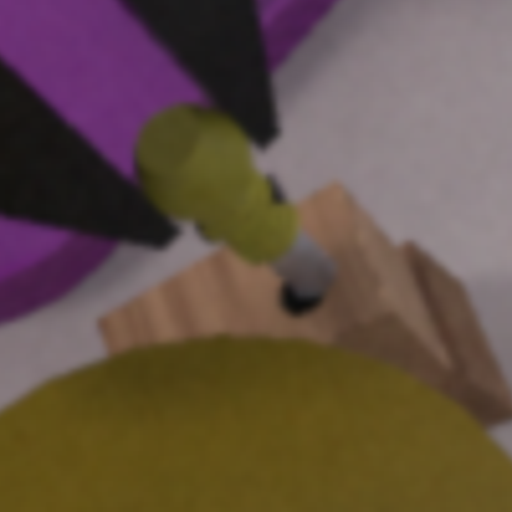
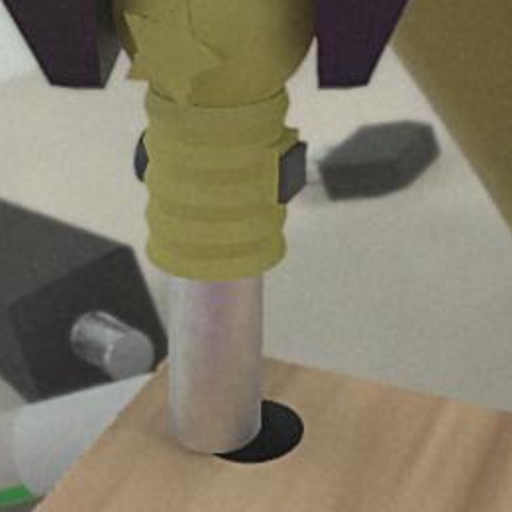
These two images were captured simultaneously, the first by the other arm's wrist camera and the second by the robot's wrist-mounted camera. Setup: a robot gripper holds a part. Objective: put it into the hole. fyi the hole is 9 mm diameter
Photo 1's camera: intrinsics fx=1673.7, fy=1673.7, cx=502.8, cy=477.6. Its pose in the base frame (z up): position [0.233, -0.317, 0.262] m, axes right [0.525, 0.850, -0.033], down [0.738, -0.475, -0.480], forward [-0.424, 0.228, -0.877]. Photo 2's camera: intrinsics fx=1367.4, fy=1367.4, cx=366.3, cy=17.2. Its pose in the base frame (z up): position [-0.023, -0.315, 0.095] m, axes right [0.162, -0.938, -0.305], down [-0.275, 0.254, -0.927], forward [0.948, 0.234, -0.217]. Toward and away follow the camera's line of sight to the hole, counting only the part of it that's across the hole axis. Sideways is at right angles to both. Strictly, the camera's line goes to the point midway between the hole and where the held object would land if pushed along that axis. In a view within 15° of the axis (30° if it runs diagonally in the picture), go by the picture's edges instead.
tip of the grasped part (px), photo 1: (315, 275)
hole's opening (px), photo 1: (302, 291)
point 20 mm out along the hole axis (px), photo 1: (242, 233)
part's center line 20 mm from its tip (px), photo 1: (257, 222)
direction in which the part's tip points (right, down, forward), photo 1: [0.34, 0.30, 0.89]
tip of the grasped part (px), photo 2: (215, 427)
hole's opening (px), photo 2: (252, 430)
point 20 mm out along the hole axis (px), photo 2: (248, 226)
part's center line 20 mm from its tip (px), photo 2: (216, 218)
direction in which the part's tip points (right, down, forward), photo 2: [-0.04, 0.95, 0.30]
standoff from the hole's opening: 0.3 mm
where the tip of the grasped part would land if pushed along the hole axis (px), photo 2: (215, 430)
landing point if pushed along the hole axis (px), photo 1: (316, 276)

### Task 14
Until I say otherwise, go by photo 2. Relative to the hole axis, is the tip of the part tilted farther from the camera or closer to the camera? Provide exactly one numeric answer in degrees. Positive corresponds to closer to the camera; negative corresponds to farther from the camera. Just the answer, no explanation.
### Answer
2

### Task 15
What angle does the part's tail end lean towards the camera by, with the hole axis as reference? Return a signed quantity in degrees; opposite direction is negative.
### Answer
-2

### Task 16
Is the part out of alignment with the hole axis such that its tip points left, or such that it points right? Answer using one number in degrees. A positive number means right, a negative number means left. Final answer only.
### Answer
-2

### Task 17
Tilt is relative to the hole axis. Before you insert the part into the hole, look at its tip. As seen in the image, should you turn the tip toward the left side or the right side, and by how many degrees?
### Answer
The right side, 2 degrees

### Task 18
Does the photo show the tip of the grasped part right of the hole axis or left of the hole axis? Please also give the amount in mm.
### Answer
3.2 mm left

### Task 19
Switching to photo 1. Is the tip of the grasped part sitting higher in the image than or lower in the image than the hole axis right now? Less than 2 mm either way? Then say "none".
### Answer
higher

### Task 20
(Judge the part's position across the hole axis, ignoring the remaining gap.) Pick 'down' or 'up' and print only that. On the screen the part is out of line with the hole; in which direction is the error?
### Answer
up
